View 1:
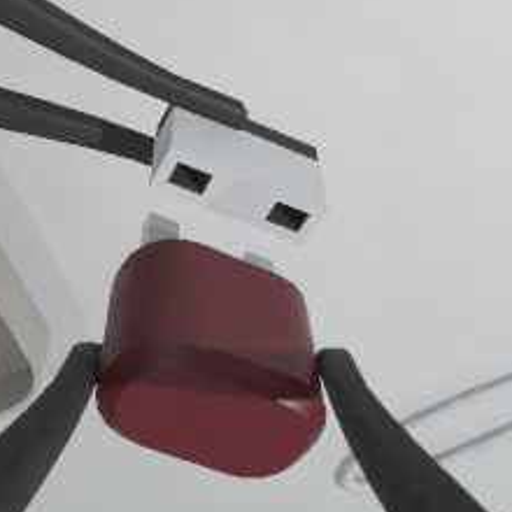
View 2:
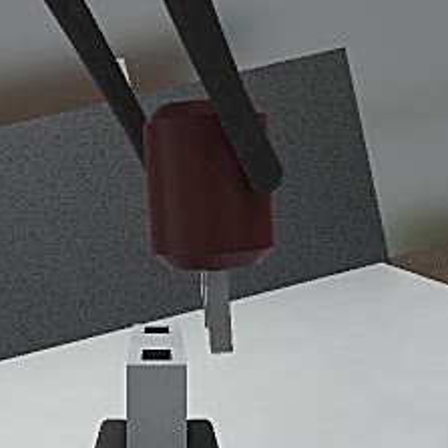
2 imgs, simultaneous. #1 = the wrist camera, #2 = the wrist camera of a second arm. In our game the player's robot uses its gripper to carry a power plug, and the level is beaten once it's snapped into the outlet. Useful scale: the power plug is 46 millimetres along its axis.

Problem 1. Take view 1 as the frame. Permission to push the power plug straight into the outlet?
Not yet. Swing the power plug's rear end 4° away from the camera, pivoting on its tip. Move the power plug 6.2 mm right and 10.5 mm toward the camera. Then guide it straight in.

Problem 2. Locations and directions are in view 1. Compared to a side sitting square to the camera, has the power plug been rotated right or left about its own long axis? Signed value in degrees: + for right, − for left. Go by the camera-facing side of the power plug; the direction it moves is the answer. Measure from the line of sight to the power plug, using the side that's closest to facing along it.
28

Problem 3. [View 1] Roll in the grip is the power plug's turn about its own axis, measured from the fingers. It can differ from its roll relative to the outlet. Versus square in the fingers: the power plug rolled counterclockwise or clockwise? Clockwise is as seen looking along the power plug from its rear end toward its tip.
clockwise
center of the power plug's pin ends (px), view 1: [208, 242]
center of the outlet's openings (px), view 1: [239, 198]
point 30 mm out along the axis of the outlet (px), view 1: [242, 308]
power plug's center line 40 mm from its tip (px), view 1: [212, 395]
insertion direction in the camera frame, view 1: [-0.01, -0.50, 0.87]
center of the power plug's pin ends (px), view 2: [217, 337]
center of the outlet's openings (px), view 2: [156, 341]
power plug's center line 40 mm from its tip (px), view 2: [203, 138]
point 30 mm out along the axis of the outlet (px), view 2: [156, 193]
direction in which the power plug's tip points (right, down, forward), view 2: [0.07, 1.00, 0.03]
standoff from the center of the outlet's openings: 1.1 mm
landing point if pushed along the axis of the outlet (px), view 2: [217, 342]
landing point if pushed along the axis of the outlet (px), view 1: [209, 239]

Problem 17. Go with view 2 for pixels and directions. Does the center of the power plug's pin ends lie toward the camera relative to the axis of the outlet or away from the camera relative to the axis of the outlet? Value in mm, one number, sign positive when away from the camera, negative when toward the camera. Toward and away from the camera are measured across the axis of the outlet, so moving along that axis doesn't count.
-0.4
